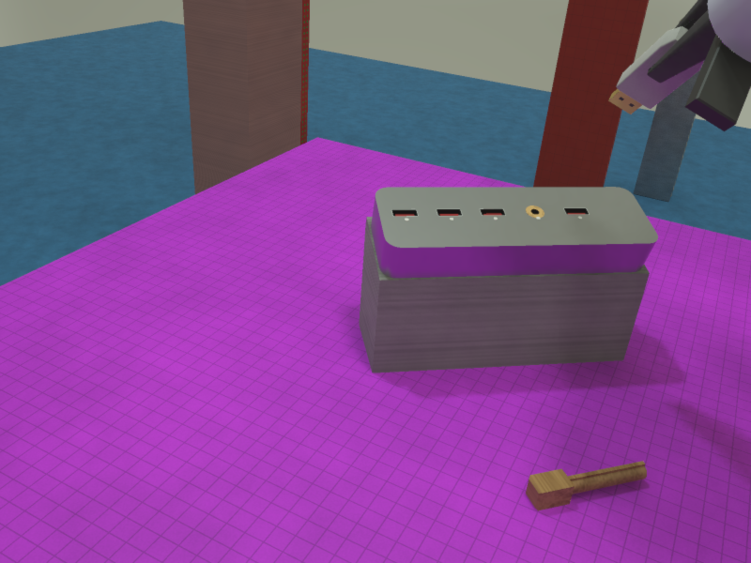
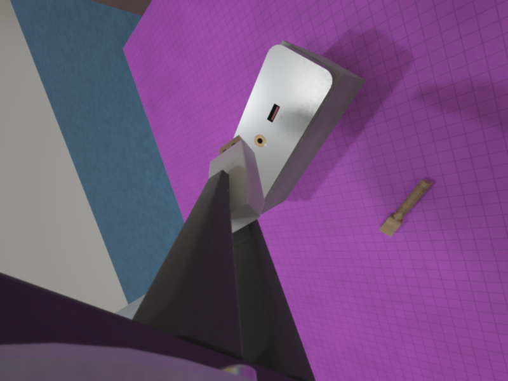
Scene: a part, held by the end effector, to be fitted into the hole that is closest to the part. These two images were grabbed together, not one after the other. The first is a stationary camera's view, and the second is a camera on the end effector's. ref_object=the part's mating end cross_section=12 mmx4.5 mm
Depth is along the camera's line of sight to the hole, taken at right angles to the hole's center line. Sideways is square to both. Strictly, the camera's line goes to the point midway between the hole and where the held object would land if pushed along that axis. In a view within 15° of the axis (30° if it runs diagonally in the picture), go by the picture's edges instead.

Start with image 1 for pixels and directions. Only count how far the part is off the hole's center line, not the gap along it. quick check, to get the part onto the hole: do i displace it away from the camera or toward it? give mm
away from the camera, 4.1 mm

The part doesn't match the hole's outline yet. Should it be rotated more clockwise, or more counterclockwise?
It should be rotated more counterclockwise.

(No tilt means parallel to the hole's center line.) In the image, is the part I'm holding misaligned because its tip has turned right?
No

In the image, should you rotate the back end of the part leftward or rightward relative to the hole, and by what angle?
Leftward, 18°

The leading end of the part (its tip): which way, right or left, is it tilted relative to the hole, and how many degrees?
Left, 18°

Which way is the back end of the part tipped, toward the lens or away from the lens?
Toward the lens

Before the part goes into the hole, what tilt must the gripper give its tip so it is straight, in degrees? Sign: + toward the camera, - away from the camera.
+25°
